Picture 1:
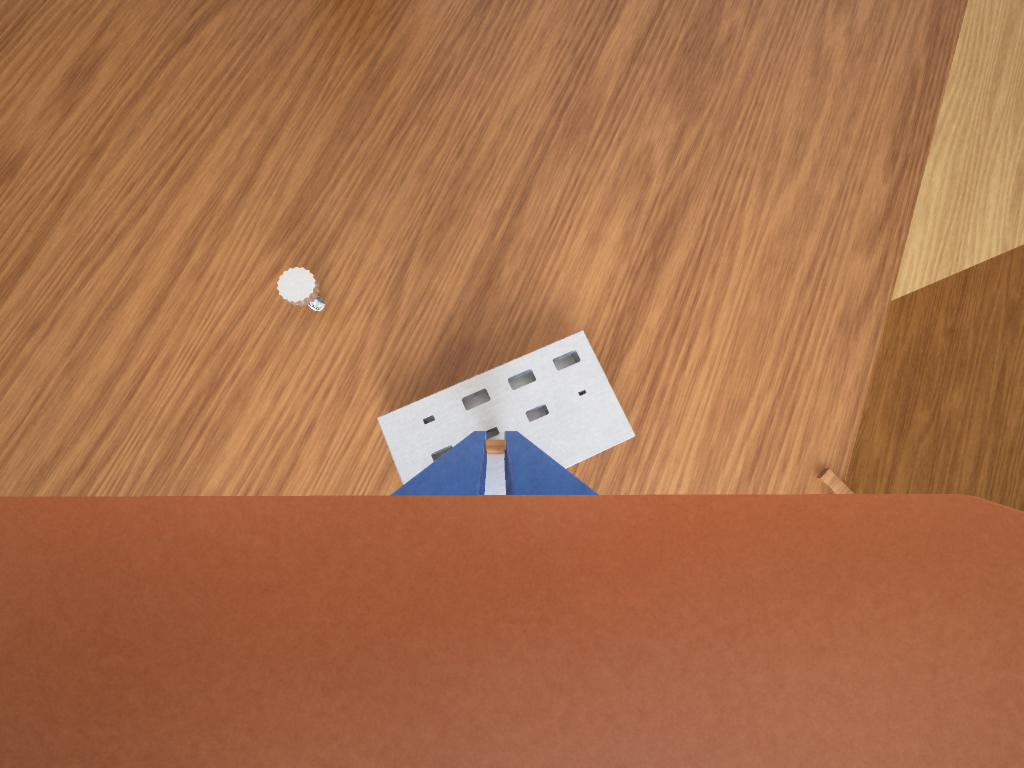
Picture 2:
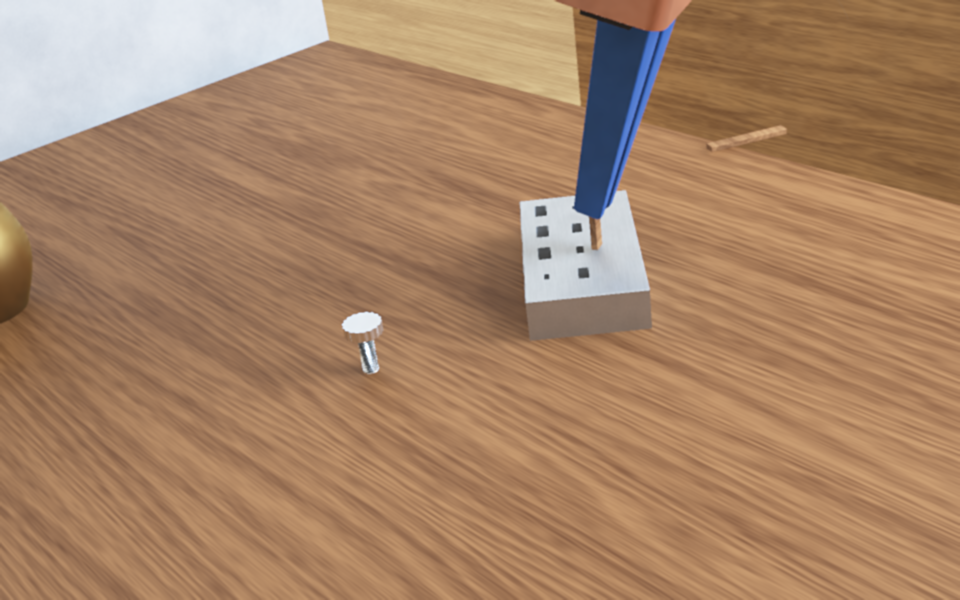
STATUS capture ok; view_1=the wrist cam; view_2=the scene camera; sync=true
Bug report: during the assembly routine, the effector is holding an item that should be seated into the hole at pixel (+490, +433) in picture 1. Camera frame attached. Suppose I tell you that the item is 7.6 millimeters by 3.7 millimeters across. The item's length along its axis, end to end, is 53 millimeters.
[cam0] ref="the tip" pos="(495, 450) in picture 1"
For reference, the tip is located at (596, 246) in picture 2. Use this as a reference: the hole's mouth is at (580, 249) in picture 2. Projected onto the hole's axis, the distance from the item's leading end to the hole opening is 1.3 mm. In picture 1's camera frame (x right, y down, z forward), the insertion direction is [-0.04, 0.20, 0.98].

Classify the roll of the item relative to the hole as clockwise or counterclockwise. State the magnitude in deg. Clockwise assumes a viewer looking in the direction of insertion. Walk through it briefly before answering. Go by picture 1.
Across its tip, its midline runs from (487, 450) to (503, 450)
Matched to the hole, that would run from (488, 454) to (502, 447)
So it's rolled about 24° clockwise
So: clockwise, 24°
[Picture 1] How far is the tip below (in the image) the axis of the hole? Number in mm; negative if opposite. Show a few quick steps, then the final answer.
Tip at (495, 450), hole at (490, 433)
Gap along the axis ≈ 1.3 mm
Pushed straight in, it lands at (495, 451)
Its miss has a component of 17.6 px down in the image
Scale that way ≈ 2.05 px/mm
Offset = 17.6 / 2.05 = 8.6 mm
So: +8.6
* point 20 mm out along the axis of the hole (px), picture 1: (490, 429)
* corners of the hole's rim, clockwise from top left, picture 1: (481, 432), (496, 426), (499, 433), (485, 440)
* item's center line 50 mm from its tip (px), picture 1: (495, 445)
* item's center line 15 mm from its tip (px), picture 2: (594, 221)
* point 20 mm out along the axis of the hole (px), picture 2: (576, 215)
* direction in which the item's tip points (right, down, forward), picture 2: [0.12, 0.86, 0.50]
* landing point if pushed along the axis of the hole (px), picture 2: (597, 249)
